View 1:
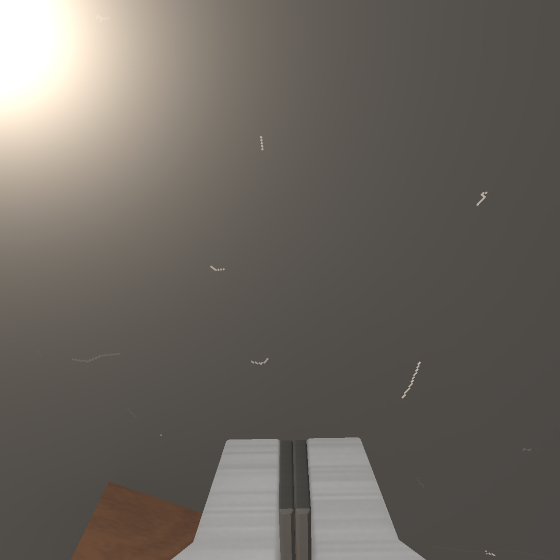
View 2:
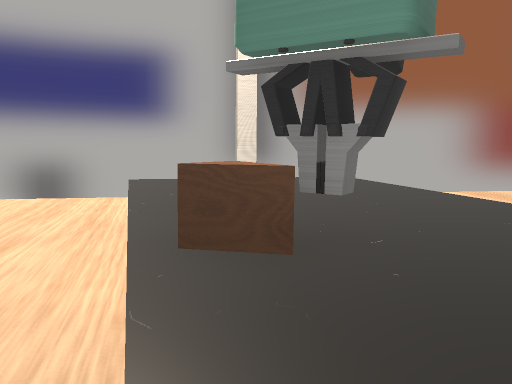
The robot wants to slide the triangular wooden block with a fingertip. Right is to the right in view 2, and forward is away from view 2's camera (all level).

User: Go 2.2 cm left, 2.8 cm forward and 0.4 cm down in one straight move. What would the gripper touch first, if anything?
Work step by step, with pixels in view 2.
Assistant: Path of the gripper's tip: [326, 192] to [281, 193]
Height above the table: 2.4 cm to 2.0 cm
Nothing is in the way.
Answer: Nothing
